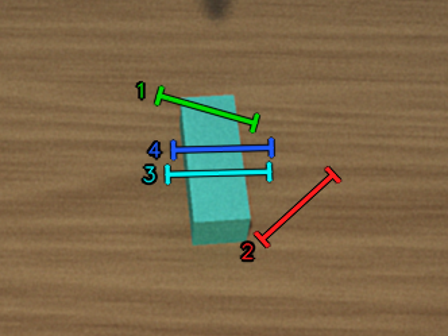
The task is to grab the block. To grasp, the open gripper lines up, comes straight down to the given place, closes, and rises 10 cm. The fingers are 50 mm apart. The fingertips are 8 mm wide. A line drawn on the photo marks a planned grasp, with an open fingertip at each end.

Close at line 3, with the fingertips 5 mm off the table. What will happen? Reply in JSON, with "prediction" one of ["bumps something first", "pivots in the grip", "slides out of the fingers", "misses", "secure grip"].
{"prediction": "secure grip"}
